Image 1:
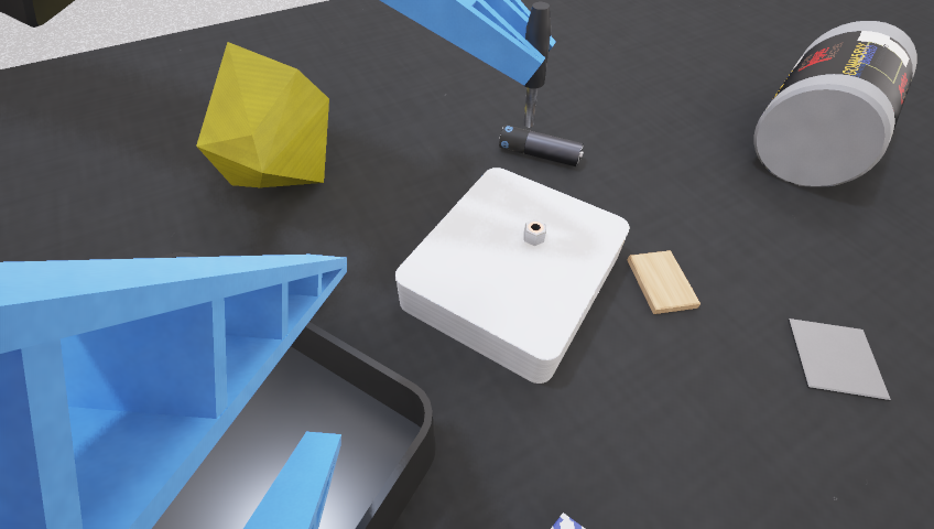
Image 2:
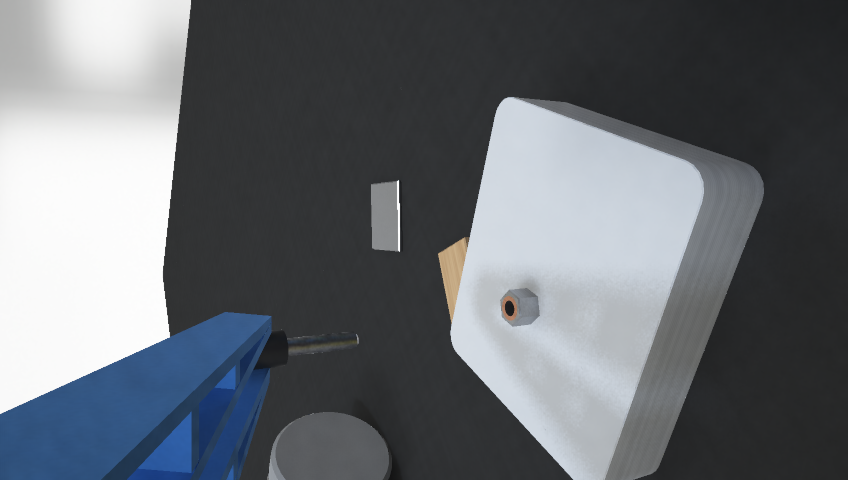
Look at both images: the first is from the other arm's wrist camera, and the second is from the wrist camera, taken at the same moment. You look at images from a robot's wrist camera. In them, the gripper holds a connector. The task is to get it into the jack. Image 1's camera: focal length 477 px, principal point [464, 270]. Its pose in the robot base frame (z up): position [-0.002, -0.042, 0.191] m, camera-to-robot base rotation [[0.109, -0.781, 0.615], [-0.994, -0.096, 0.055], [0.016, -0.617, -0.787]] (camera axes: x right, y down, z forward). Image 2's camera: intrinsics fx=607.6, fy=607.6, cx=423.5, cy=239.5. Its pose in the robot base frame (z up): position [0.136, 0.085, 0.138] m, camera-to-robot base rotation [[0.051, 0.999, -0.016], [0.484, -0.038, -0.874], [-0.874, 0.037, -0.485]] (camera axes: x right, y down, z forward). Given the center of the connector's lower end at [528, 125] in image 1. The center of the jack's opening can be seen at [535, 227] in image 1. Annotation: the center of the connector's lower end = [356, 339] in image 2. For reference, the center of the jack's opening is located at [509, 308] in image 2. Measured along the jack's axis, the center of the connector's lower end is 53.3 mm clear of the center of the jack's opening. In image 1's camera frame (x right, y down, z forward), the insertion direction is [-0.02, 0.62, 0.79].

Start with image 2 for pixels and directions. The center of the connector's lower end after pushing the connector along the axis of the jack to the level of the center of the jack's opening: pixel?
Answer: [531, 317]

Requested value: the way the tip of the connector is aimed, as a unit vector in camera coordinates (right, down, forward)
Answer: [0.86, -0.02, 0.51]

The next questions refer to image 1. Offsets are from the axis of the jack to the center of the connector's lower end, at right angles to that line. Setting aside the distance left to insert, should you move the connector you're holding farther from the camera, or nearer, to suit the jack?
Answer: Nearer

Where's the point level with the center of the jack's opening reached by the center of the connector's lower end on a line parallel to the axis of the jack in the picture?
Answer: [514, 222]

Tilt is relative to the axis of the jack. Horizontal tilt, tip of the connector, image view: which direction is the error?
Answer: Right

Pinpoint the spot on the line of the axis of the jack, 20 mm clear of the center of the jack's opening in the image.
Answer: [542, 195]

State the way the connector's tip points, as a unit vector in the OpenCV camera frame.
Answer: [0.02, 0.61, 0.80]

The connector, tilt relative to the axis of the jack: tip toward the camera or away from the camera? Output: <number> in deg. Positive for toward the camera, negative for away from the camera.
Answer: -1

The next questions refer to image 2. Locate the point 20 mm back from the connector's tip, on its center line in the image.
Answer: [273, 348]

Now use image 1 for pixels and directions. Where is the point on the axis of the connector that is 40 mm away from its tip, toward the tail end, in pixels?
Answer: [539, 18]

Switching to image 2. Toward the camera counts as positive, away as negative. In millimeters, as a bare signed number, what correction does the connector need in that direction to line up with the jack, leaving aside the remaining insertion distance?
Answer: -9.6

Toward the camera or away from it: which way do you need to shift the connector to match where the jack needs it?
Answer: Away

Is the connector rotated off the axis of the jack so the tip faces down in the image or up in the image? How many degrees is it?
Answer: down, 1°
